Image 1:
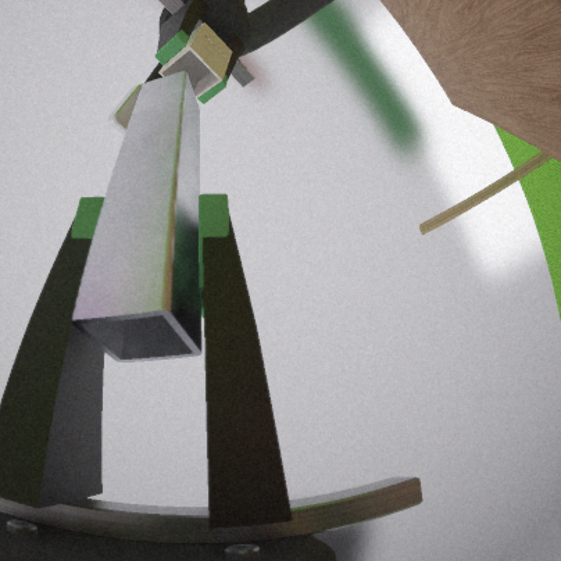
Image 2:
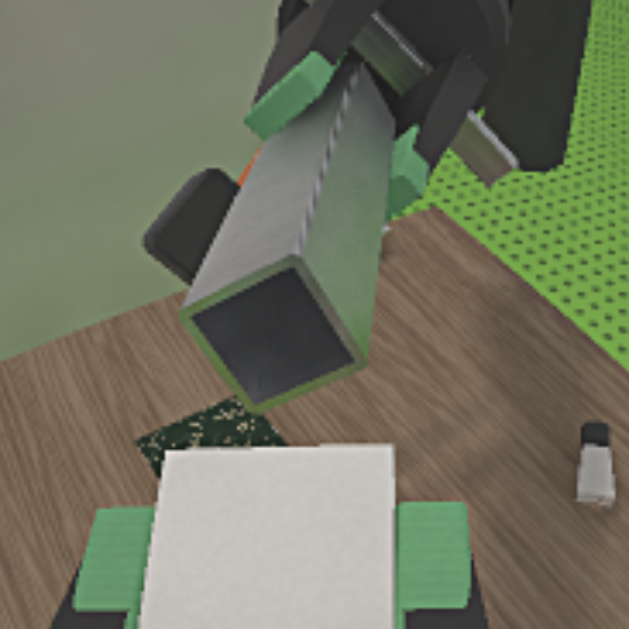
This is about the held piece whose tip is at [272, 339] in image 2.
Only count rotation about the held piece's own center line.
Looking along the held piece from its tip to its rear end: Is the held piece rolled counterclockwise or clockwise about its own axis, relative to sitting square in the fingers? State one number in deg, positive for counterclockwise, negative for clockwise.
-15
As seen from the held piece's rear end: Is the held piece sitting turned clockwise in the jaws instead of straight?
no
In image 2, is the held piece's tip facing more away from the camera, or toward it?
toward
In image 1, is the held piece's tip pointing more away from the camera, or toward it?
away
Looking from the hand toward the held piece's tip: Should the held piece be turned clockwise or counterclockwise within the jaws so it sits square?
clockwise
